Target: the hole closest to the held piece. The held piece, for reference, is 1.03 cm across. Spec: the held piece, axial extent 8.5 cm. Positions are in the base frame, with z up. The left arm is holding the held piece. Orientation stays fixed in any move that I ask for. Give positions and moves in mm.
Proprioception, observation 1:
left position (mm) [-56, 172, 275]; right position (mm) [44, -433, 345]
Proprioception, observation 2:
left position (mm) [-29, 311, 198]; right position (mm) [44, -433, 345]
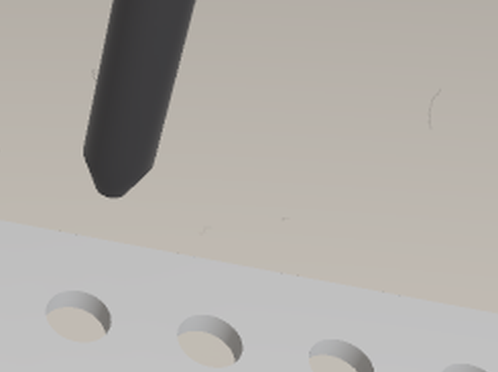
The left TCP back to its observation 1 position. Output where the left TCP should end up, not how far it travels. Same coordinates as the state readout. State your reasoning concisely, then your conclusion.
Now at [-29, 311, 198]
Move by [-27, -139, 77]
x: -29 - 27 = -56
y: 311 - 139 = 172
z: 198 + 77 = 275
So: [-56, 172, 275]
